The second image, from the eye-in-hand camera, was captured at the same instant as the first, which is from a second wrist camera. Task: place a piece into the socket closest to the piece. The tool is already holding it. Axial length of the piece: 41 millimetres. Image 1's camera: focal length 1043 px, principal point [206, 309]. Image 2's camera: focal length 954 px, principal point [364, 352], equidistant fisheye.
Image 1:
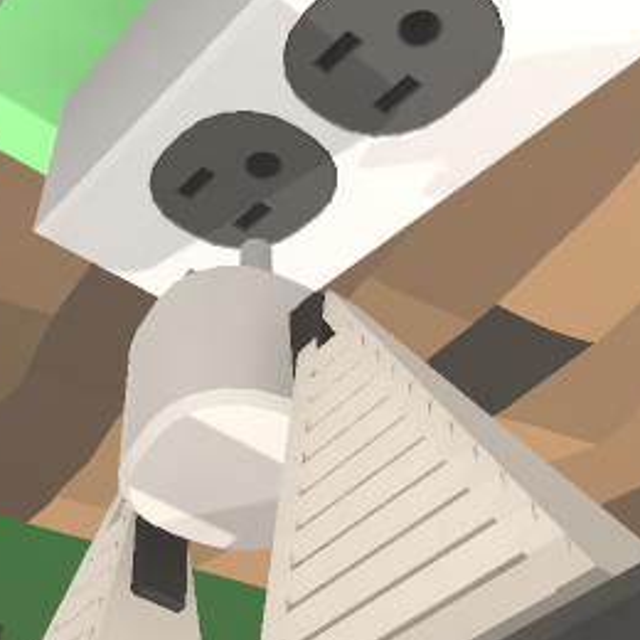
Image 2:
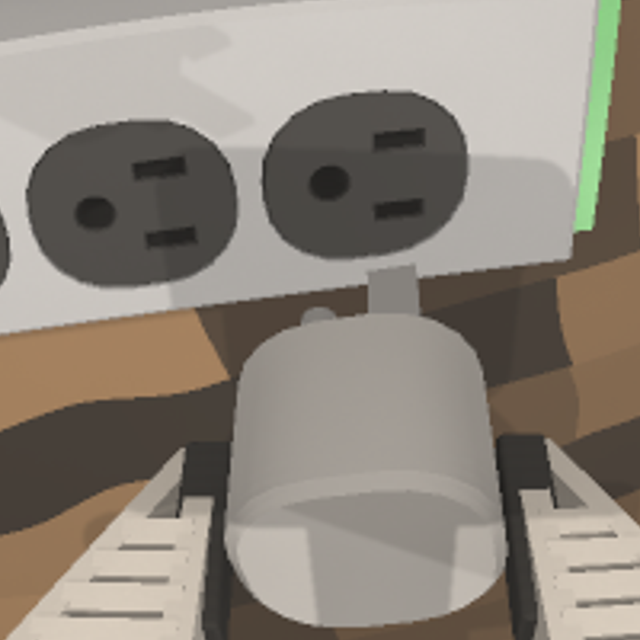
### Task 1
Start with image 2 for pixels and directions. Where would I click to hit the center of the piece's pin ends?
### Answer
[361, 311]
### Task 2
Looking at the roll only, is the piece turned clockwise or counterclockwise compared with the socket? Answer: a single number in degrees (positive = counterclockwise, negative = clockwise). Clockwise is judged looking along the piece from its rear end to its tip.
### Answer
9.2
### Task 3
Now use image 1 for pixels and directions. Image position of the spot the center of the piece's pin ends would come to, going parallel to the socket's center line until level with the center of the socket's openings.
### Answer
[245, 155]
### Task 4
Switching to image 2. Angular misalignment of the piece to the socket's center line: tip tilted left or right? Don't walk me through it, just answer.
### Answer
right
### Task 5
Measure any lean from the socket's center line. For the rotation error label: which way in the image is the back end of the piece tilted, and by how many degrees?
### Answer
Left, 9.6°
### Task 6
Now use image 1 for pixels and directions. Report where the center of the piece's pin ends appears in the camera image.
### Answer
[236, 274]
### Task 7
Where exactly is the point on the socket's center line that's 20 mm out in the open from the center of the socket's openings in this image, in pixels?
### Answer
[236, 270]
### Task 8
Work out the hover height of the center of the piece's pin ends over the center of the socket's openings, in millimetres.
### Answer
27.1 mm
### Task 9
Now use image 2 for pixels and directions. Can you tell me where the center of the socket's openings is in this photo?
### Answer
[366, 179]
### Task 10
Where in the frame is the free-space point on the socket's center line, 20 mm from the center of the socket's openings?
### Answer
[392, 252]
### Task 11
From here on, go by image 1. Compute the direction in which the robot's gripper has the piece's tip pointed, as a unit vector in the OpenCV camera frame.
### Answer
[0.01, -0.67, 0.75]
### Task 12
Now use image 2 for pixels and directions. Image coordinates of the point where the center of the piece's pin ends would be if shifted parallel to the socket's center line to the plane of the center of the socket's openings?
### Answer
[331, 205]
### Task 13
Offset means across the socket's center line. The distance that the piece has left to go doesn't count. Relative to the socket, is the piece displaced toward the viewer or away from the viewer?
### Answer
Away from the viewer
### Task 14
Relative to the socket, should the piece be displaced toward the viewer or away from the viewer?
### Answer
Toward the viewer
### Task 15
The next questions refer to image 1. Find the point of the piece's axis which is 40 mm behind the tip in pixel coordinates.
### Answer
[239, 479]
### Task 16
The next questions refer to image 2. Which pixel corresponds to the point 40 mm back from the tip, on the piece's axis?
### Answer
[368, 562]
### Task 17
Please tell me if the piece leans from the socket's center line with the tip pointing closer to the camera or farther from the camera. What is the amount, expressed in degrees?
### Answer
closer, 0.5°
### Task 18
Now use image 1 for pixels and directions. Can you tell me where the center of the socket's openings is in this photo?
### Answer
[242, 185]
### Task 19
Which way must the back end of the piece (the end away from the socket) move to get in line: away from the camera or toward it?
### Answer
Away from the camera
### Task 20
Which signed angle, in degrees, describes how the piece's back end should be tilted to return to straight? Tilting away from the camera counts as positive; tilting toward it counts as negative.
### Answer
+9.1°
